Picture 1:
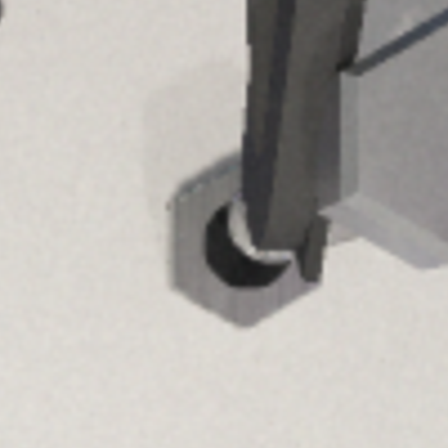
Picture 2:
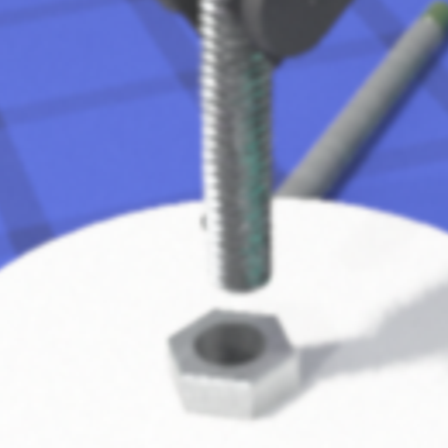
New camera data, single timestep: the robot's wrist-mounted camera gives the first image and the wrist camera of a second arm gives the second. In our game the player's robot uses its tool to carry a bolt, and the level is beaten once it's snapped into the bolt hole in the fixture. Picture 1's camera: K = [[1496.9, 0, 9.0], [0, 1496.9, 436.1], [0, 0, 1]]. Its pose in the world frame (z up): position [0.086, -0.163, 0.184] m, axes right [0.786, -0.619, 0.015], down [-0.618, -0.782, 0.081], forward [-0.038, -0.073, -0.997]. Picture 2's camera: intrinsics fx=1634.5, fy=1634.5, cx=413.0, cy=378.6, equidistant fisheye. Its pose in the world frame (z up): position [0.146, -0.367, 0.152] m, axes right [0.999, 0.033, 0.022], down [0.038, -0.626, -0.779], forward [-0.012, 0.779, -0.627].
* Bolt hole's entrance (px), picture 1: [249, 243]
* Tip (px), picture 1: [271, 219]
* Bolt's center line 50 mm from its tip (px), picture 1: [397, 161]
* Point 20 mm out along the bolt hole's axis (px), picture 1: [282, 234]
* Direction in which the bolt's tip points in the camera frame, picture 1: [-0.02, -0.05, 1.00]
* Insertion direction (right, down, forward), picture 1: [-0.02, -0.08, 1.00]
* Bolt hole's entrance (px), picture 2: [230, 343]
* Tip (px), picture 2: [240, 278]
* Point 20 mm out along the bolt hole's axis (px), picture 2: [224, 231]
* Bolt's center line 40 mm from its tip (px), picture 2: [237, 29]
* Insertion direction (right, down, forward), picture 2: [-0.02, 0.78, 0.63]
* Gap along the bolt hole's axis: 11.0 mm
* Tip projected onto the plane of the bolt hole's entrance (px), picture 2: [243, 338]
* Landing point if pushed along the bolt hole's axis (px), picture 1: [253, 225]
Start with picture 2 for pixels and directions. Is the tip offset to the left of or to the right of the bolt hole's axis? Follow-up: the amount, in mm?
Right, 2.0 mm
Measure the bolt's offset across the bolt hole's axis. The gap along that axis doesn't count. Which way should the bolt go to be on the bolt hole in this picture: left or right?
left
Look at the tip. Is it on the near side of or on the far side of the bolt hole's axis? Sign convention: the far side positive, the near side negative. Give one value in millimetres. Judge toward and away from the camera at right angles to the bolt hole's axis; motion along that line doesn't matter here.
+1.1
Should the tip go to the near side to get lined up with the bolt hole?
Yes
